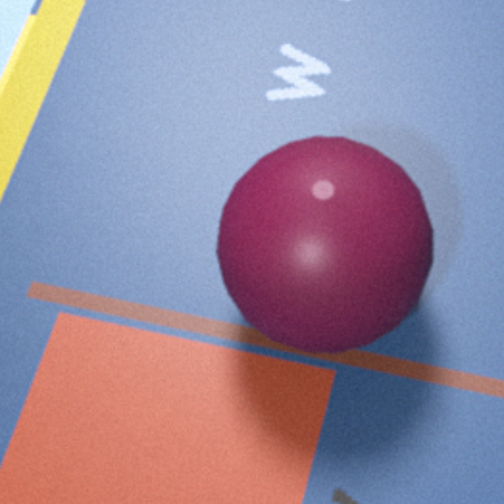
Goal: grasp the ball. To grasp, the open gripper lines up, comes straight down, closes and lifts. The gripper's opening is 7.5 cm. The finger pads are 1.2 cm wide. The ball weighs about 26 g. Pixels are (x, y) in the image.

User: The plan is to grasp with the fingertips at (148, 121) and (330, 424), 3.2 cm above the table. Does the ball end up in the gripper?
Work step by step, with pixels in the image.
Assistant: Way in: clear.
The fingers overlap it by 0.7 cm from their tips.
They meet a corner or a slope.
That's too steep for friction to hold.
Answer: No.
